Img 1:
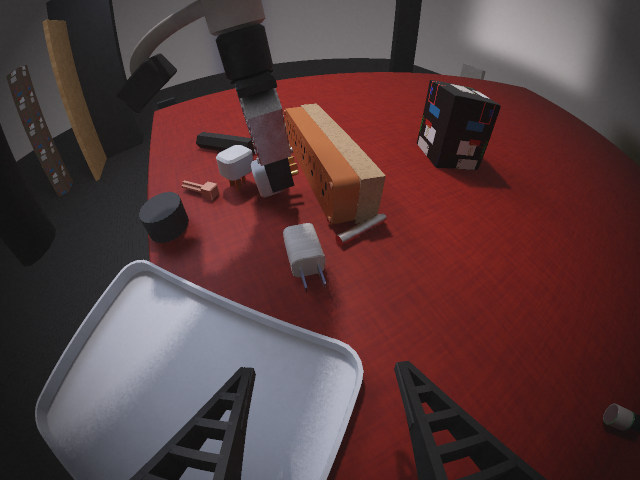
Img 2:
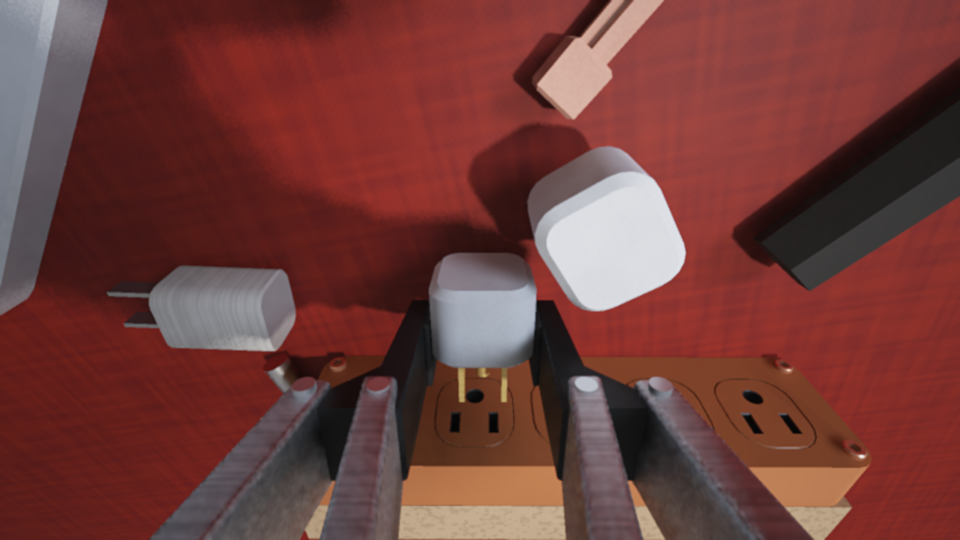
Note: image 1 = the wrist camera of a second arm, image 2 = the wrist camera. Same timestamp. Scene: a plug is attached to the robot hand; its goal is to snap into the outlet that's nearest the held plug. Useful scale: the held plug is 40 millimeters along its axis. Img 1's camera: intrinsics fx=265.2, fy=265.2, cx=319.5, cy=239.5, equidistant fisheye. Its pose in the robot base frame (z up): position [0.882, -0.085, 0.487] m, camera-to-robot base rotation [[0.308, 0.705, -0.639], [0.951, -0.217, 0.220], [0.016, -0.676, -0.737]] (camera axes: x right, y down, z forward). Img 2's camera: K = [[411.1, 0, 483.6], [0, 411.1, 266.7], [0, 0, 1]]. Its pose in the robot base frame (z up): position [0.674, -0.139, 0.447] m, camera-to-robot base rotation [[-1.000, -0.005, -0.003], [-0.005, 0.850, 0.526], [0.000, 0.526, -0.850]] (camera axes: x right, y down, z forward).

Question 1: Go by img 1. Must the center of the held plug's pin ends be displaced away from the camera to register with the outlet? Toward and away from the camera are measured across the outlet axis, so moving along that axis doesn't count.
No
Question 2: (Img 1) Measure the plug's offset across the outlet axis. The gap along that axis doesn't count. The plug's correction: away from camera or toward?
Toward the camera.
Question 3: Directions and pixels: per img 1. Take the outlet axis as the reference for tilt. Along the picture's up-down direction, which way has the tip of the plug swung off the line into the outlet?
Upward
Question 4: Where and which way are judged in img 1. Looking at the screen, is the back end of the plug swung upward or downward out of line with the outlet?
downward
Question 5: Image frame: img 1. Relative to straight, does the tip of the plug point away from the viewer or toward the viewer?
toward
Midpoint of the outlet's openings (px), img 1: (312, 167)
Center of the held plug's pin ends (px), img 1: (296, 166)
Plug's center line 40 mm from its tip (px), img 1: (256, 180)
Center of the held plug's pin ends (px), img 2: (482, 385)
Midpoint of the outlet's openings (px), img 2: (474, 409)
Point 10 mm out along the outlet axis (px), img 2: (474, 389)
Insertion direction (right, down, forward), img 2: [-0.01, 0.85, 0.53]
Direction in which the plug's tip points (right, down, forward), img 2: [0.00, 0.92, 0.39]
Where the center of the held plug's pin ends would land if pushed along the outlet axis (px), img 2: (482, 414)
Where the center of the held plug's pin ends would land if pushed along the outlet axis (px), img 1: (311, 164)
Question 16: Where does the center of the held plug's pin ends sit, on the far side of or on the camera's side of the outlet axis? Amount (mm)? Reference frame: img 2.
Camera's side, 1.9 mm
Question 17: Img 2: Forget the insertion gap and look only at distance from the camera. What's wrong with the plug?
Too close to the camera.
